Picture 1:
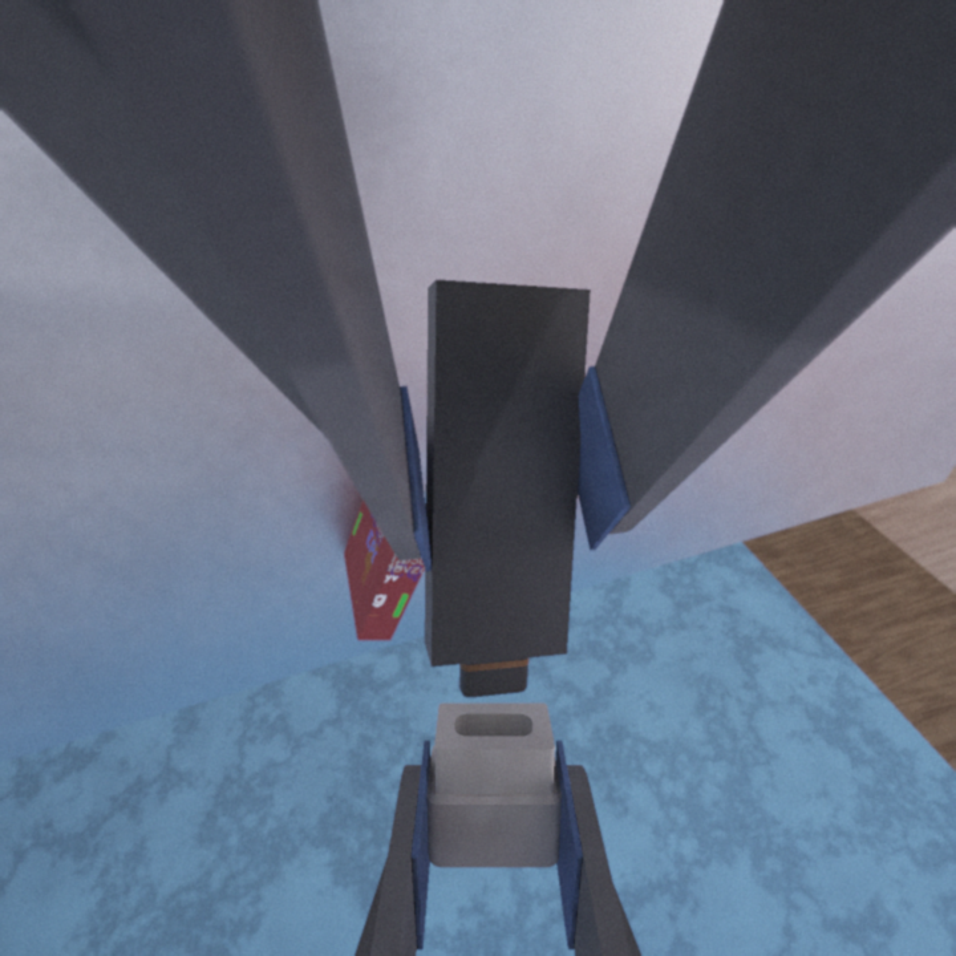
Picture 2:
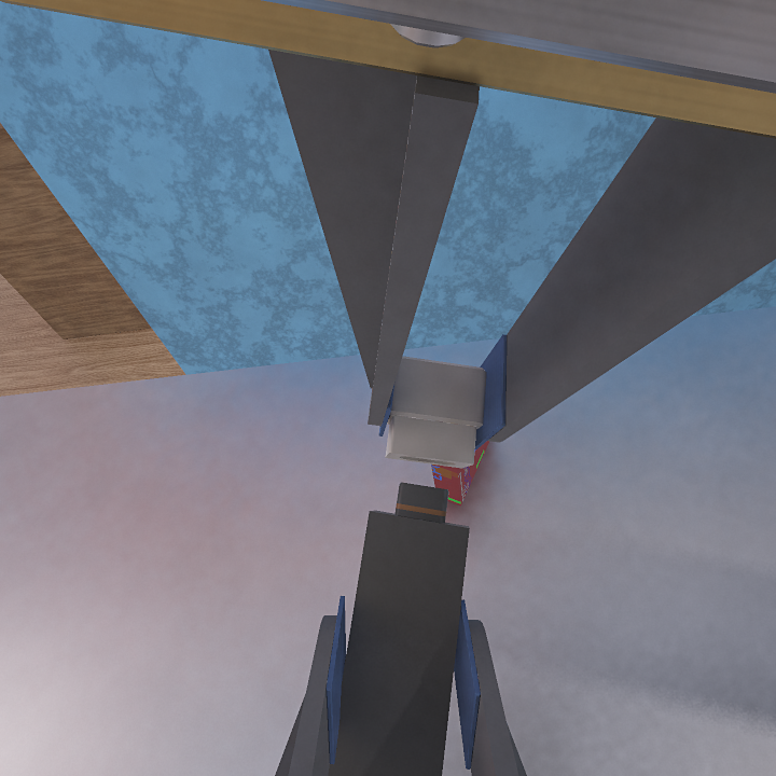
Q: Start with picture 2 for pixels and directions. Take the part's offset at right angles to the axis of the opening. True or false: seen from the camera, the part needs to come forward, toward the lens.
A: True

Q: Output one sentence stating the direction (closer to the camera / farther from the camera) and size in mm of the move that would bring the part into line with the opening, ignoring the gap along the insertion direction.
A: Move it 1.8 mm closer to the camera.

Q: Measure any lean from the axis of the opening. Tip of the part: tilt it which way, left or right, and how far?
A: 2° to the left

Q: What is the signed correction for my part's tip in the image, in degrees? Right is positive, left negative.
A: -2°

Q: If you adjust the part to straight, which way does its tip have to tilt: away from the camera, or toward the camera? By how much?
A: Away from the camera, 2 degrees

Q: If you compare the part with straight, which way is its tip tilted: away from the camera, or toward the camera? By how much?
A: Toward the camera, 2 degrees
